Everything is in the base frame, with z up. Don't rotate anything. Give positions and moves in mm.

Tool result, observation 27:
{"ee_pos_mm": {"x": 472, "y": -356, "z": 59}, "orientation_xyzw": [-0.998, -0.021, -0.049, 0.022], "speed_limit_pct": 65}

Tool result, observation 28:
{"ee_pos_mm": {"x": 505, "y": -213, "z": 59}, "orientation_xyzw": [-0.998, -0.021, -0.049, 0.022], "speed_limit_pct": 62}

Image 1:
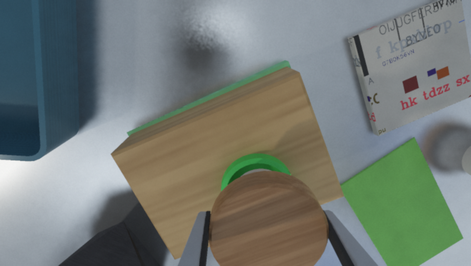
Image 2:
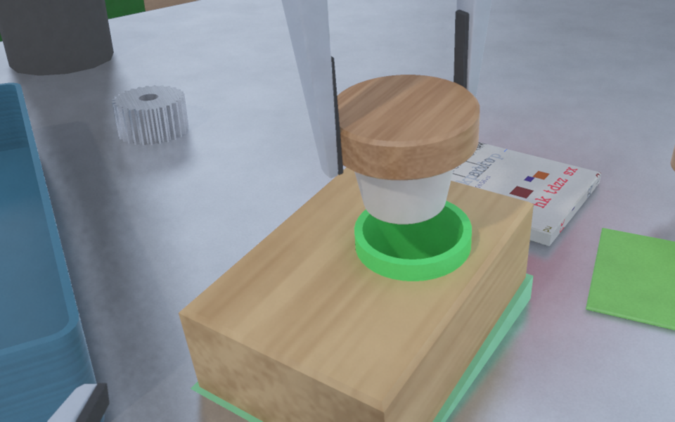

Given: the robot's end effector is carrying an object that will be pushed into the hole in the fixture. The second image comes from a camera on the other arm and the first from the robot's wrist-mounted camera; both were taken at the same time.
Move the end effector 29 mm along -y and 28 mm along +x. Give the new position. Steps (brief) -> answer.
Now at {"x": 505, "y": -213, "z": 59}
Move by {"x": 28, "y": -29, "z": 0}
x: 505 + 28 = 533
y: -213 - 29 = -242
z: 59 + 0 = 59
Answer: {"x": 533, "y": -242, "z": 59}
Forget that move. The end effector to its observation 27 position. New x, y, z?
{"x": 472, "y": -356, "z": 59}
